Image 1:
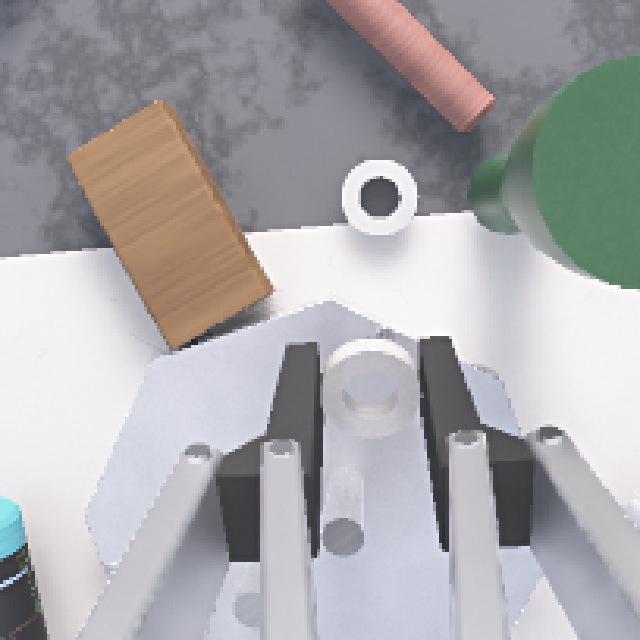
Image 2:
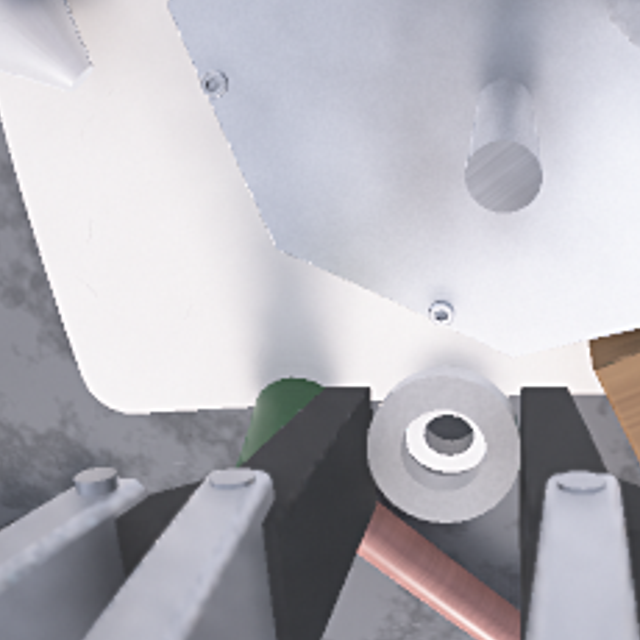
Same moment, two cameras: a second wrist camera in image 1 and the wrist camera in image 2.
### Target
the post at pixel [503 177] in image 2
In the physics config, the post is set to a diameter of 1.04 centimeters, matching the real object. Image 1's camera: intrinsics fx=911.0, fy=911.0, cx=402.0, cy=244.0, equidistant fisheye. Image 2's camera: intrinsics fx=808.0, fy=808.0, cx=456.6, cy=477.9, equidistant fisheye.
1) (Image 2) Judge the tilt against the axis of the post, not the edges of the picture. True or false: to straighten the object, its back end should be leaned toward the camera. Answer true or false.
false
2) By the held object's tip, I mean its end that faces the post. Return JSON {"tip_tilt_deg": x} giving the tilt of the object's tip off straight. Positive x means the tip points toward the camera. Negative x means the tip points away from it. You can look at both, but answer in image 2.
{"tip_tilt_deg": -18}
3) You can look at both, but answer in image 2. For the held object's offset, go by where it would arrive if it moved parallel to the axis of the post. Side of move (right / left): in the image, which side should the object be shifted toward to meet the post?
Right
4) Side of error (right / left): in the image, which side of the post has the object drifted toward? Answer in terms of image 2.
Left
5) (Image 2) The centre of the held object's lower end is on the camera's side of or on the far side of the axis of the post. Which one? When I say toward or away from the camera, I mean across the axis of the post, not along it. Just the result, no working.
Far side
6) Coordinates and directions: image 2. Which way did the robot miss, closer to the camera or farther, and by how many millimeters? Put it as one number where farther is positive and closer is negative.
+40.5 mm
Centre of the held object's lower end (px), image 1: [370, 381]
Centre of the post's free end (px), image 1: [343, 537]
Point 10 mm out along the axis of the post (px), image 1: [342, 551]
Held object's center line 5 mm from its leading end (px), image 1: [371, 392]
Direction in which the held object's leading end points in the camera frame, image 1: [-0.06, -0.34, 0.94]
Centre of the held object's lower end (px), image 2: [446, 437]
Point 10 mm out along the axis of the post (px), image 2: [503, 201]
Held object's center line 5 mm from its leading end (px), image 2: [444, 448]
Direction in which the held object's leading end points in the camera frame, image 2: [0.07, -0.35, 0.94]
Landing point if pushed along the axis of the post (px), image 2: [448, 419]
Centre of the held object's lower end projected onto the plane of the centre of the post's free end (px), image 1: [370, 377]
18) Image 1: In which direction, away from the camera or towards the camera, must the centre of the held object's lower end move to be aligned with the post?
Away
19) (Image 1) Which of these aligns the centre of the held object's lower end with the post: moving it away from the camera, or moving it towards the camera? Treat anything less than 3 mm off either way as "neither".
Away
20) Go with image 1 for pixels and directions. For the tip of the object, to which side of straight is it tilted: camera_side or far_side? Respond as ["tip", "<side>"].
["tip", "camera_side"]
